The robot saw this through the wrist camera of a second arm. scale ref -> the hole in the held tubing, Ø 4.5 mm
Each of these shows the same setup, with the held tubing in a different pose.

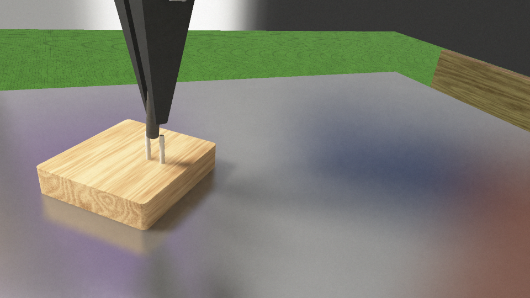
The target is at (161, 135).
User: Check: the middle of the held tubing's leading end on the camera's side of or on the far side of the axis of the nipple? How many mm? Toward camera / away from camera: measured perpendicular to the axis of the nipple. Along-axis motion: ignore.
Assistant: 1.8 mm to the camera's side
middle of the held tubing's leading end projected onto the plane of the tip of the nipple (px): (152, 136)

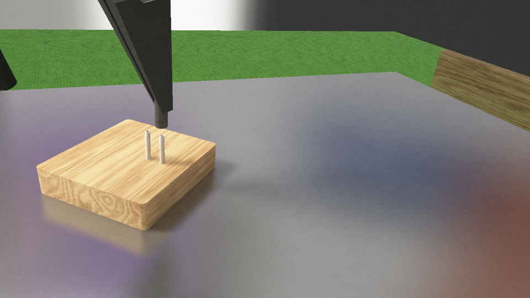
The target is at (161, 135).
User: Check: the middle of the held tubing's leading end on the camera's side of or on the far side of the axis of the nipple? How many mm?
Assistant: 1.8 mm to the camera's side
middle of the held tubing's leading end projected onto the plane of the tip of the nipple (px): (161, 136)

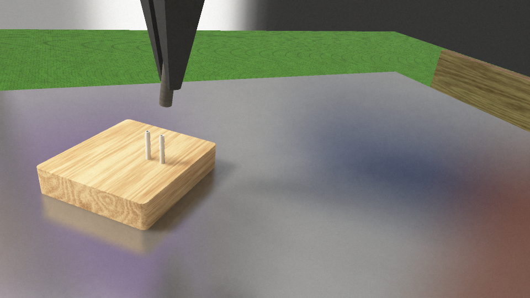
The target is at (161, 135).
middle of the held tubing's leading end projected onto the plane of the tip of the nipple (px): (165, 135)

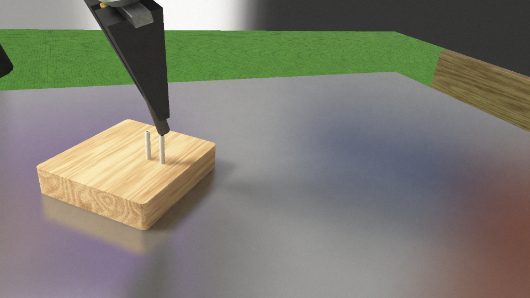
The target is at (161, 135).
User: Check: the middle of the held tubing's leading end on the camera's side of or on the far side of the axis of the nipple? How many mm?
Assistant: 0.7 mm to the far side
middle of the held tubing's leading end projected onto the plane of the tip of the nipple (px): (164, 134)

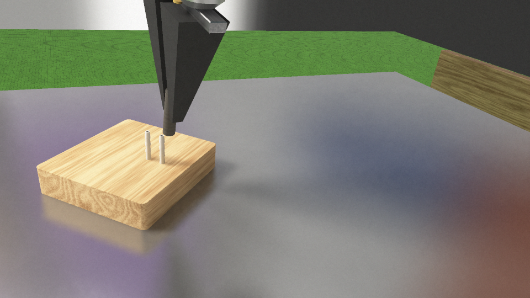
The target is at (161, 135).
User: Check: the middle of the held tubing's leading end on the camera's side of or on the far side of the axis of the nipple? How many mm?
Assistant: 1.3 mm to the camera's side
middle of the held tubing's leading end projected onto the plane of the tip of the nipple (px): (168, 136)

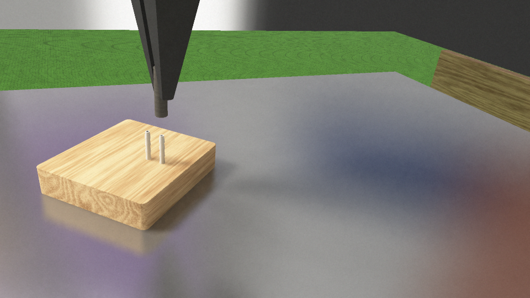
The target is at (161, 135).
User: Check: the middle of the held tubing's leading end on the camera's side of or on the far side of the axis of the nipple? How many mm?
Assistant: 0.0 mm
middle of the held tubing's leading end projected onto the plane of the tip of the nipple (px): (161, 135)

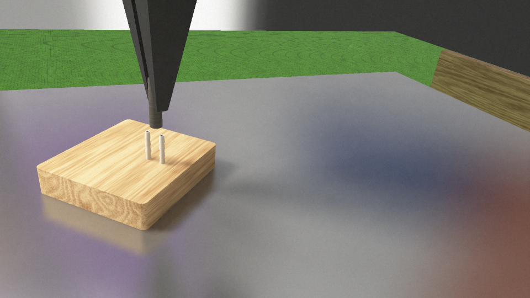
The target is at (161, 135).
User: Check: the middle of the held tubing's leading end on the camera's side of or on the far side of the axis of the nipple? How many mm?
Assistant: 3.9 mm to the camera's side
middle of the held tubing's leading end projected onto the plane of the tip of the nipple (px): (156, 137)

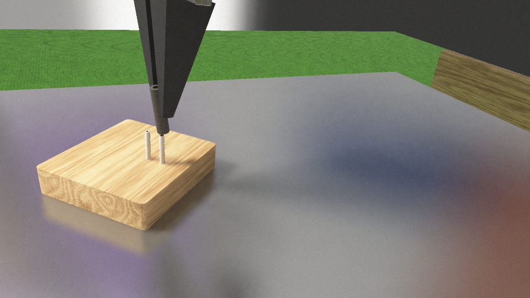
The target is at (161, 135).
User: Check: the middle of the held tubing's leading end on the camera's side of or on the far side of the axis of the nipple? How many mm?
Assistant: 1.2 mm to the far side
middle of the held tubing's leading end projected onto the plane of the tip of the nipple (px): (163, 134)
